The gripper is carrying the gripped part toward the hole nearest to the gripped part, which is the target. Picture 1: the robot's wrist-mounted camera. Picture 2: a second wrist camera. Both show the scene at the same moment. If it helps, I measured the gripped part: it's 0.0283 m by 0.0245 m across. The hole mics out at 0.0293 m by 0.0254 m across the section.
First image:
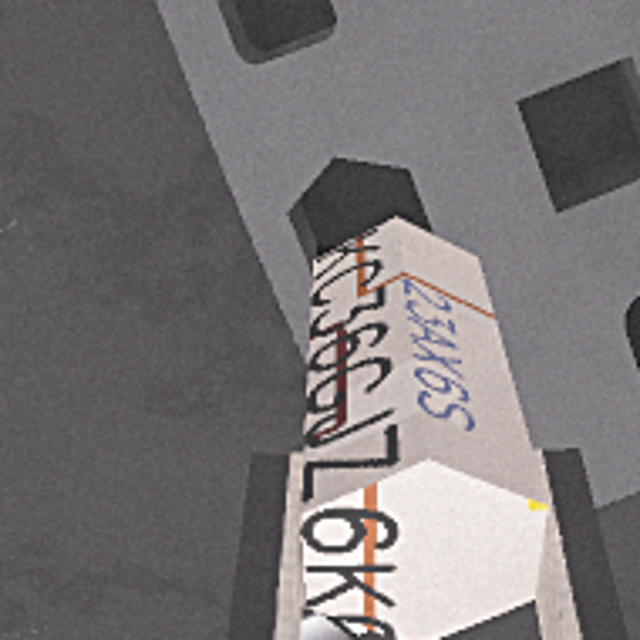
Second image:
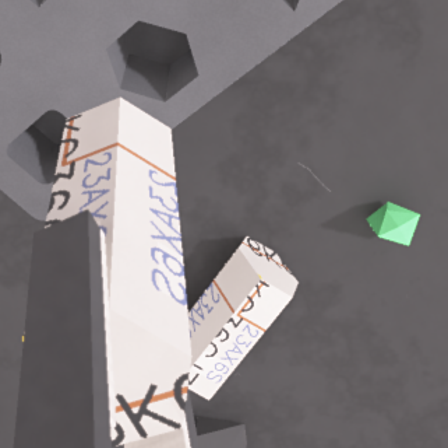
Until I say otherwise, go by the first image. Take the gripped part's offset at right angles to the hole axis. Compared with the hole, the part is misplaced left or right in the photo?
Right
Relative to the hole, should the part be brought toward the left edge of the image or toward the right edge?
It should be brought toward the left edge.
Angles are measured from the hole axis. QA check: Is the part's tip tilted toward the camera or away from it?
The tip is tilted 8° toward the camera.
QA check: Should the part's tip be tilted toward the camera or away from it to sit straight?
The tip should be tilted 8° away from the camera.
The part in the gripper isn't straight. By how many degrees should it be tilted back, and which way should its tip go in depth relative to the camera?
8°, tip away from the camera
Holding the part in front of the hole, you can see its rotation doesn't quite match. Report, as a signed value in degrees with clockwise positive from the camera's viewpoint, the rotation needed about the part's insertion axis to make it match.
-21 degrees
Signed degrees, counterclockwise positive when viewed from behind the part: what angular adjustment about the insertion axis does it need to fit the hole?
+21
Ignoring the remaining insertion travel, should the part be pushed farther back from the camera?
Yes.
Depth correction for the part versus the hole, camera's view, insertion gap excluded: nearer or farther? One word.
farther
